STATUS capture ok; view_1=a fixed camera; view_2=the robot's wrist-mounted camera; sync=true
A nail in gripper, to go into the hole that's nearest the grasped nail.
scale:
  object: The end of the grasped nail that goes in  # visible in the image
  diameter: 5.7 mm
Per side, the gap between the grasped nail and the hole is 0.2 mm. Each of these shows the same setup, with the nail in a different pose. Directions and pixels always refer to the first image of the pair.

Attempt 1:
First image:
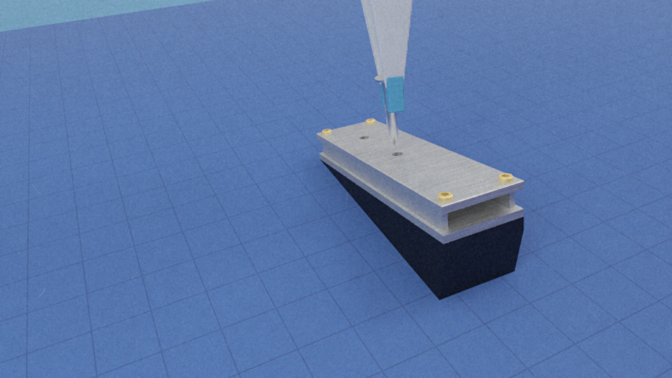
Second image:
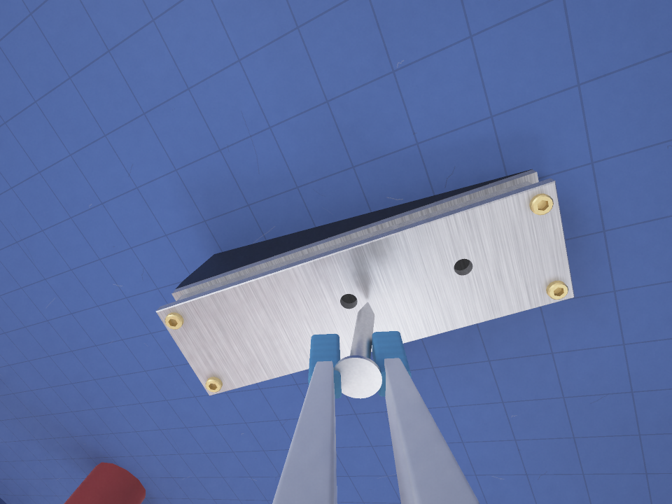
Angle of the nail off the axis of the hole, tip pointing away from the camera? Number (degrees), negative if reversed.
5
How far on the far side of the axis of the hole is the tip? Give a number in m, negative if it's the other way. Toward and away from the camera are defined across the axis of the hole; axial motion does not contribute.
0.0065
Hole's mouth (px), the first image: (397, 154)
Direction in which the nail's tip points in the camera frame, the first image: [0.16, 0.88, 0.46]

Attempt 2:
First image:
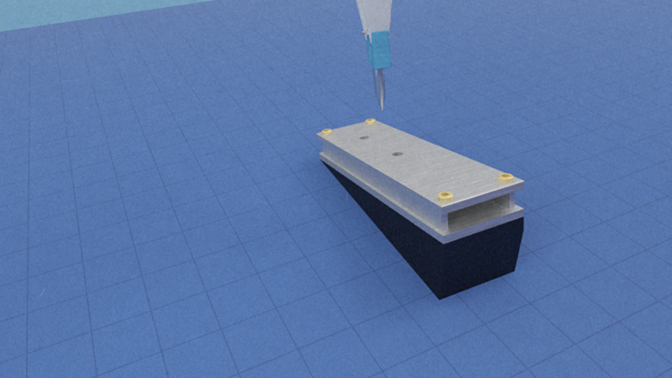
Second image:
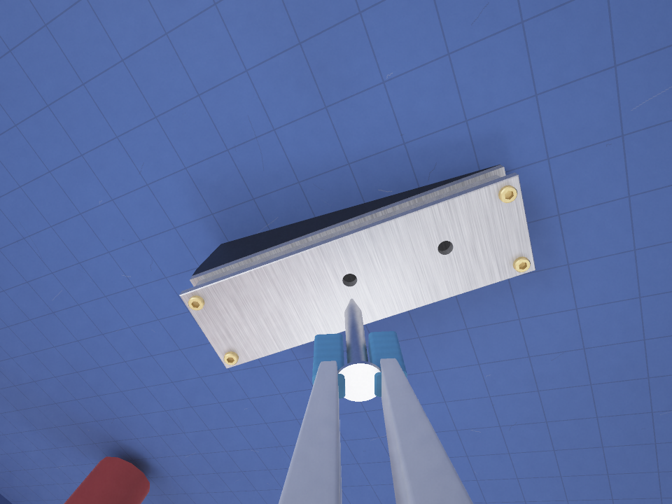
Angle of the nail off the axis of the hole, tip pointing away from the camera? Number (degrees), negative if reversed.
0
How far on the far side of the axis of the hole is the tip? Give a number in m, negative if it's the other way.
-0.0013
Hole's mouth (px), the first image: (397, 154)
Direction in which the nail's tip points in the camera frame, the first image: [0.12, 0.92, 0.38]

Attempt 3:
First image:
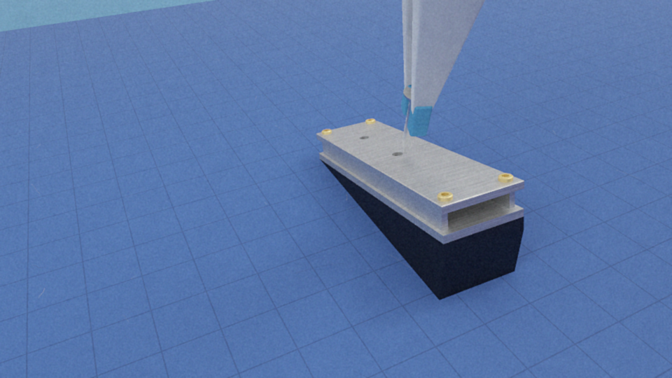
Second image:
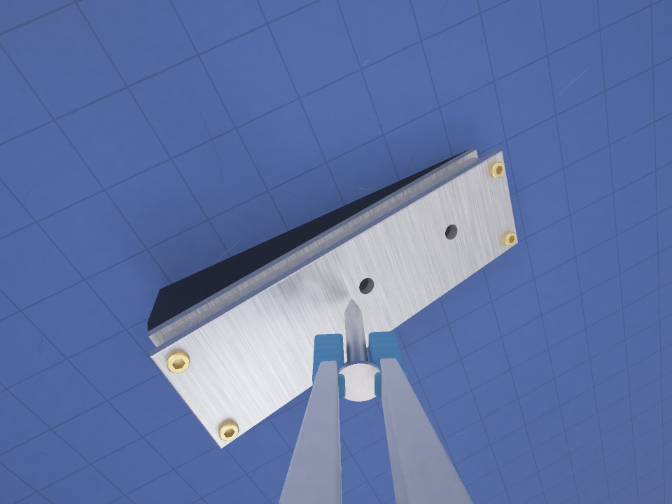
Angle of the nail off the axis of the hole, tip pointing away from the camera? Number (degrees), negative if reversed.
25
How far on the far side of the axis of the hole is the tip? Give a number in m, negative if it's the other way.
-0.0065
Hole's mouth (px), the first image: (397, 154)
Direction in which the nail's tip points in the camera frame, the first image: [-0.04, 0.68, 0.74]

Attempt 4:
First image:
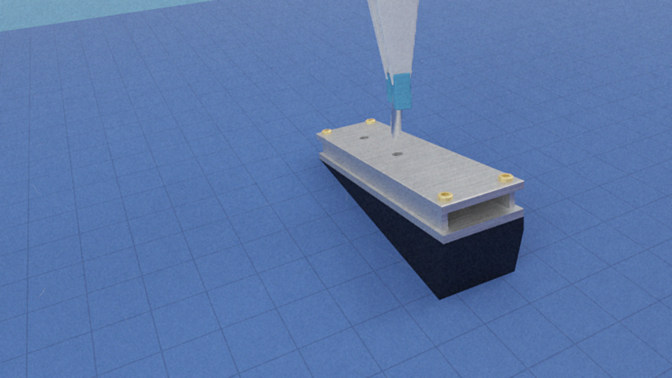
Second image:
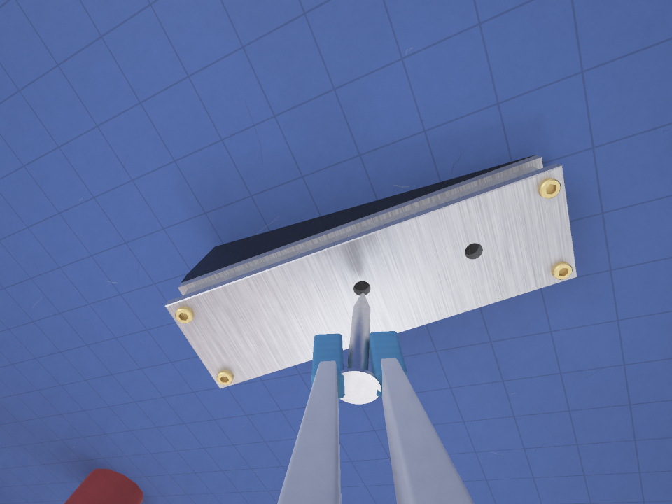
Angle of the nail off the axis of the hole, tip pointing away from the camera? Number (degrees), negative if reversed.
6
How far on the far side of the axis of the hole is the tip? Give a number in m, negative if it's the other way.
-0.0003
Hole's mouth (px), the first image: (397, 154)
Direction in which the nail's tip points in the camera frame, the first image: [0.00, 0.88, 0.48]

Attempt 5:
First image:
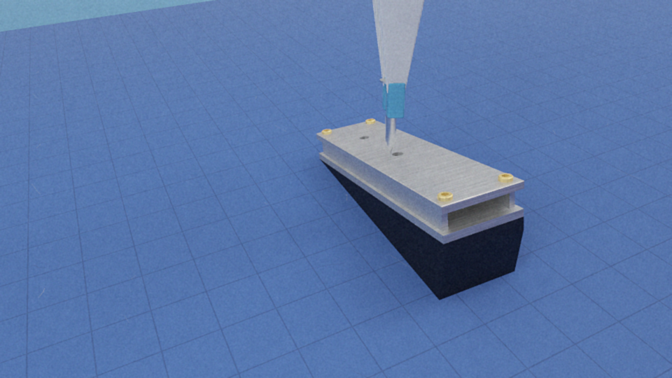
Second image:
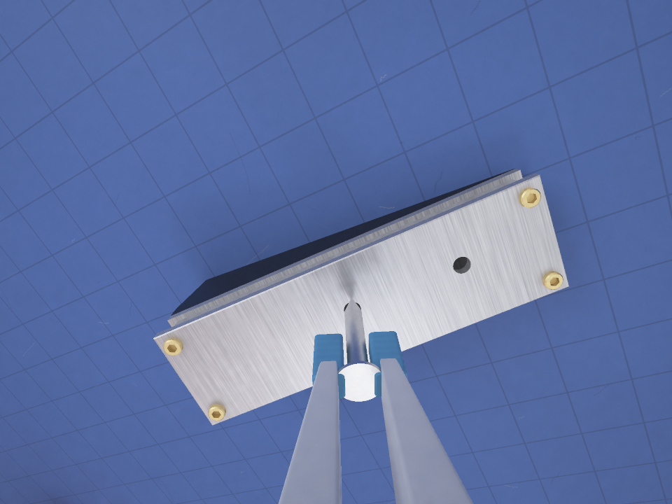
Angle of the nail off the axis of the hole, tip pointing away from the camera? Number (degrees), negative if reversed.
0
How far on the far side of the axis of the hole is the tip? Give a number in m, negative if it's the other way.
-0.0007
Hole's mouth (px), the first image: (397, 154)
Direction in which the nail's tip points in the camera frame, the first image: [0.01, 0.92, 0.39]
